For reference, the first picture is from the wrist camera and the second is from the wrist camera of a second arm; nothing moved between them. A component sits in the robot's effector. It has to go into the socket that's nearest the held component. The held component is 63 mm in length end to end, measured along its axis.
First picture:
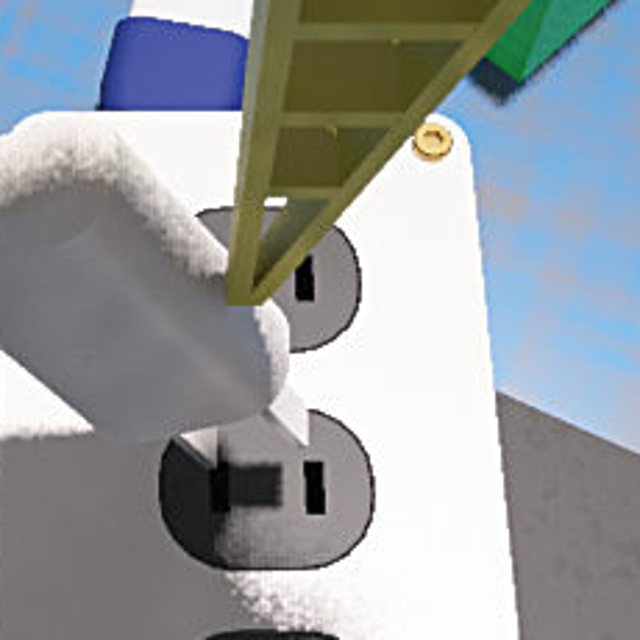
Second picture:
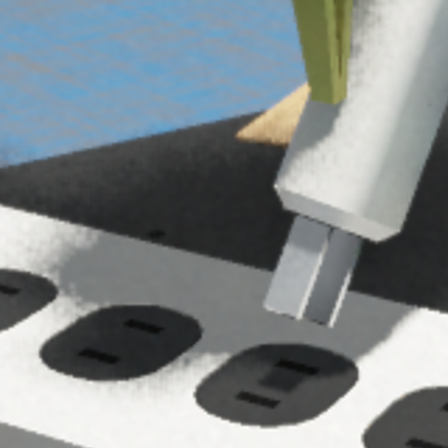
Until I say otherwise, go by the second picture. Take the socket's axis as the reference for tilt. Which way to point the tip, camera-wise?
Away from the camera.

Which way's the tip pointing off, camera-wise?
Toward the camera.

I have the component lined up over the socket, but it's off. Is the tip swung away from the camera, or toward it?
Toward the camera.

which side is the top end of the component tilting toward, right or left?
right

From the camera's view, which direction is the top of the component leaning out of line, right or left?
Right

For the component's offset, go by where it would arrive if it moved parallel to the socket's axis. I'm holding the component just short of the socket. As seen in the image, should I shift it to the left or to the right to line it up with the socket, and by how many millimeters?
To the left, 3.3 mm

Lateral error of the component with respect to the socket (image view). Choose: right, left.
Right

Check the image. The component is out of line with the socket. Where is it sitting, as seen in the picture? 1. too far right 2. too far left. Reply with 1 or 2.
1
